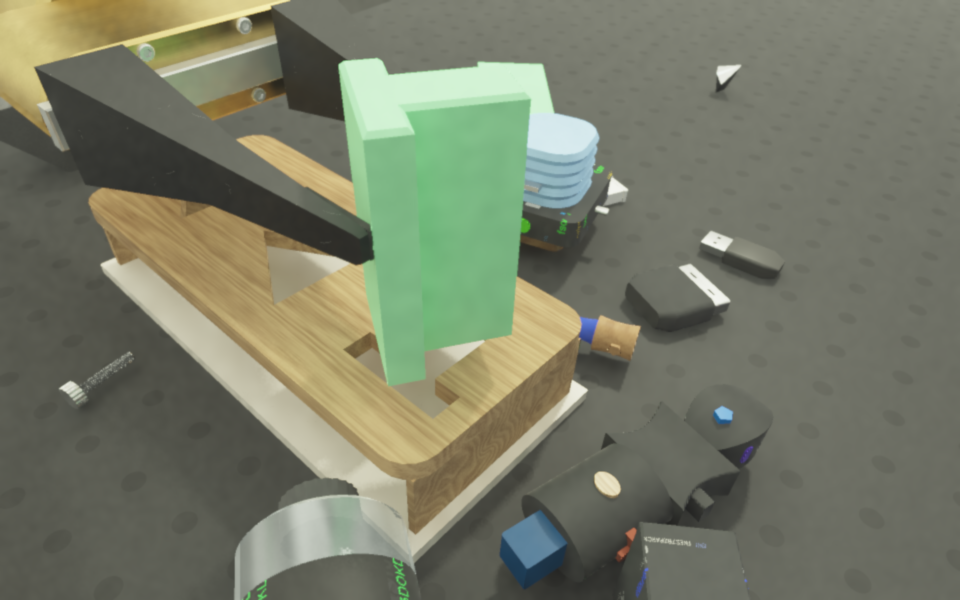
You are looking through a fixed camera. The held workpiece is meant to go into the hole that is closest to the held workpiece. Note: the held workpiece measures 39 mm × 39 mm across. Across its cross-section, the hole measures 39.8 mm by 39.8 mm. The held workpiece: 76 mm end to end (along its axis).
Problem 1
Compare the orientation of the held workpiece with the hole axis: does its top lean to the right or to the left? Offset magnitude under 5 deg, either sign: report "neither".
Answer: neither
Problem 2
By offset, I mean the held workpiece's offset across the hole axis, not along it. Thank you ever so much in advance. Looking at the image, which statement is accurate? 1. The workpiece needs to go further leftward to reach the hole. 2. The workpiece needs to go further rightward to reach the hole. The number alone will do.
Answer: 1
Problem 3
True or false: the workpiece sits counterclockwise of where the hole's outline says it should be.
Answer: False.
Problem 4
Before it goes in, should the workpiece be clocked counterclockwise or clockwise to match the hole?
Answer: counterclockwise
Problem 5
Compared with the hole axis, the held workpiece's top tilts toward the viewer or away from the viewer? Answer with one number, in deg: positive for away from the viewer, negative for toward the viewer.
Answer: -1
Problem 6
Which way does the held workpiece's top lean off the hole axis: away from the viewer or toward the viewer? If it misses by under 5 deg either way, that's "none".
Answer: none
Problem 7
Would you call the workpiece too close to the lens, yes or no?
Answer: Yes
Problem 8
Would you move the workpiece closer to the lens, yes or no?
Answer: No
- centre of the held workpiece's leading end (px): (441, 329)
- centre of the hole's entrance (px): (433, 348)
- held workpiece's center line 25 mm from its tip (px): (439, 263)
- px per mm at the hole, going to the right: 3.2
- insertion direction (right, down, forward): [-0.04, 0.76, 0.65]
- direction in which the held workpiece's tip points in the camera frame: [-0.02, 0.75, 0.66]
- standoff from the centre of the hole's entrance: 1.07 cm
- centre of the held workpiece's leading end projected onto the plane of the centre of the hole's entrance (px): (440, 354)
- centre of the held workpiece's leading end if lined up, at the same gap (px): (432, 323)
